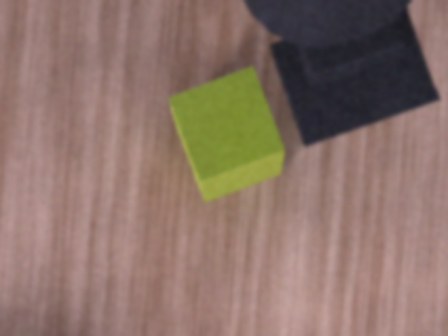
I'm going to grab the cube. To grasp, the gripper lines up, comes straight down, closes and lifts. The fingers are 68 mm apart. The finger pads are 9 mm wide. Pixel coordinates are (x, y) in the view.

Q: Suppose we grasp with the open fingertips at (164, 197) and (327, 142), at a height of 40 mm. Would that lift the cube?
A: No
